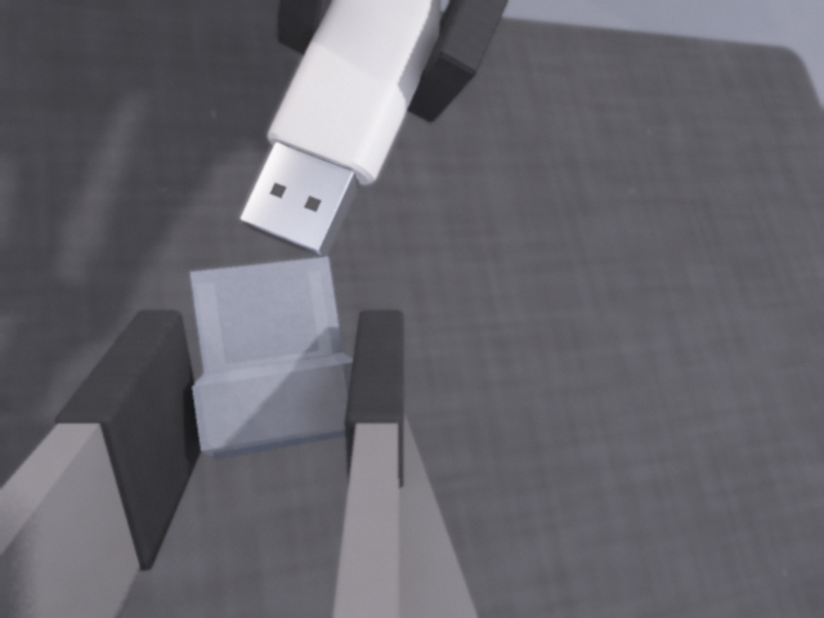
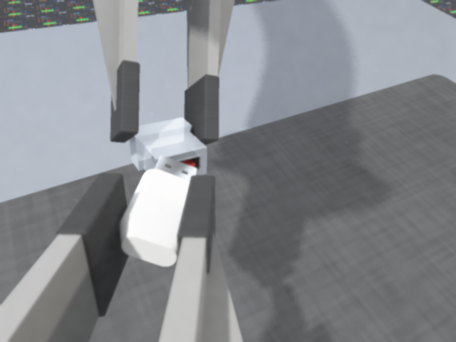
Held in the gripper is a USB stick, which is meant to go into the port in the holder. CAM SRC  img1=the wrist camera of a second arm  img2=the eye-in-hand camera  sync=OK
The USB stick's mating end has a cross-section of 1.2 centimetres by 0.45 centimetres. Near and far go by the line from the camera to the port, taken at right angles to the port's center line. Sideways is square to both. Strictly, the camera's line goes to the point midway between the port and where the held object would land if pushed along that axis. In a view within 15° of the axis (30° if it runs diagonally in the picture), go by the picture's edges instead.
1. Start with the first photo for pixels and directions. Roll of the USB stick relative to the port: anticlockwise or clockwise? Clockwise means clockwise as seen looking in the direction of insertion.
clockwise
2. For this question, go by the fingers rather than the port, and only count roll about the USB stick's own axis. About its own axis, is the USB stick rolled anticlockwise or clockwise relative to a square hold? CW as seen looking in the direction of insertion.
clockwise
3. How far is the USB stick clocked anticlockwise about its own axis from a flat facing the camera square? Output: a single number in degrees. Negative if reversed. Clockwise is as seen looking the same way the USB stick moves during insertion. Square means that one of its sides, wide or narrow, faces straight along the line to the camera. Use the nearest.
-23.2
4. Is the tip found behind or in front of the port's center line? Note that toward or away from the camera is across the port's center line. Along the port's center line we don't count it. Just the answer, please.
in front
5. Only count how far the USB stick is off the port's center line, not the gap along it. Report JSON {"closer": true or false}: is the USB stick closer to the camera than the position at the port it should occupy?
{"closer": true}
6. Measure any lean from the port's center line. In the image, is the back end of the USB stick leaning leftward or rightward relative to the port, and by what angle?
Rightward, 32.2°
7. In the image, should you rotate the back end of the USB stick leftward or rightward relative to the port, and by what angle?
Leftward, 32.2°
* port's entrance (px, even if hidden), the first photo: (260, 271)
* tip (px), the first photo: (282, 240)
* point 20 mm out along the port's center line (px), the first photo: (240, 131)
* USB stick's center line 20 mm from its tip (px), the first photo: (342, 110)
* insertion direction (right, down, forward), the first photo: [0.15, 0.99, -0.06]
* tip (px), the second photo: (176, 167)
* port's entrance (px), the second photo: (182, 167)
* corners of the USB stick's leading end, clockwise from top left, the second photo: (160, 154), (197, 168), (192, 179), (156, 166)
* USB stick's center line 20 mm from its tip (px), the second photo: (166, 200)
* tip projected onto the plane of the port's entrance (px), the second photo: (172, 162)
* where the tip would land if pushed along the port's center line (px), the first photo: (286, 264)
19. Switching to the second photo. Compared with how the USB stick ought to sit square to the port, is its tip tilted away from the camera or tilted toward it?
Away from the camera
